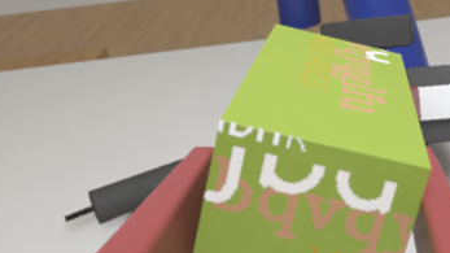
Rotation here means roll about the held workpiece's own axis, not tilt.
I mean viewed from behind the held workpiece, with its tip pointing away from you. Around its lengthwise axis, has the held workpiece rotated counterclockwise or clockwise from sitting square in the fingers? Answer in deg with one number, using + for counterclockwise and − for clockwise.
-14

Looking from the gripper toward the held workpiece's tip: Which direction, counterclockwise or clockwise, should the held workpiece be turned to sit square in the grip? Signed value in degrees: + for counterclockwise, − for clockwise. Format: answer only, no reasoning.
14
